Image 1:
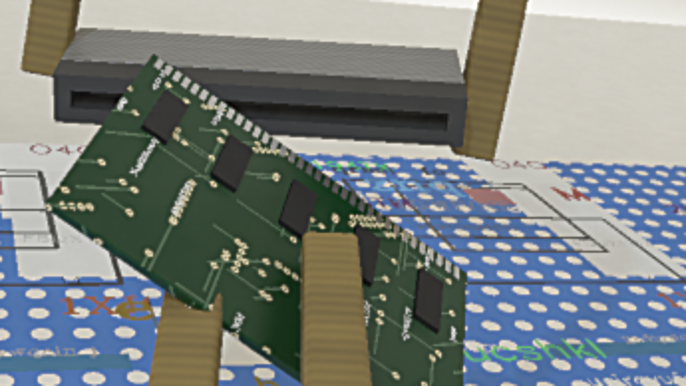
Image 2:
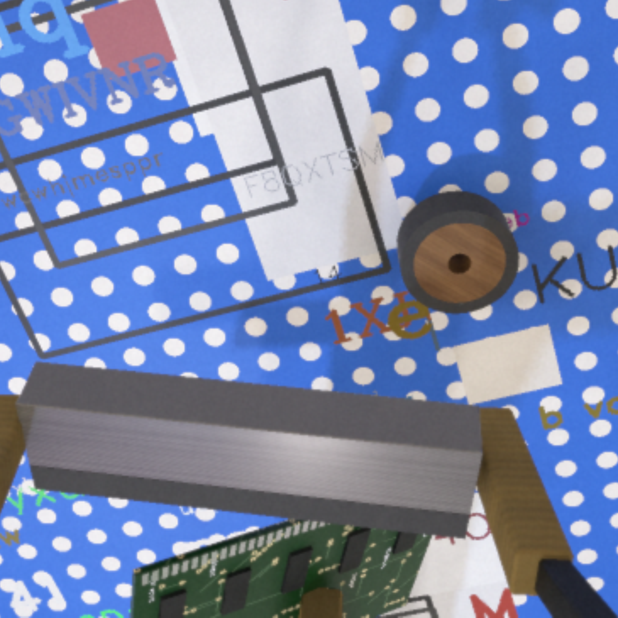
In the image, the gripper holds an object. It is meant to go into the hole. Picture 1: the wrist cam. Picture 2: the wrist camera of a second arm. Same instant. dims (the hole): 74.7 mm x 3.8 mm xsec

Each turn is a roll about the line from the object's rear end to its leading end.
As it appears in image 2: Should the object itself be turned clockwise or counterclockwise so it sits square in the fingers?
Clockwise

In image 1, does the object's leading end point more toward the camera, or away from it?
Away

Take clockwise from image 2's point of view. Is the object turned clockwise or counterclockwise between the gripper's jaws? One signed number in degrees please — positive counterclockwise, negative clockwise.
32
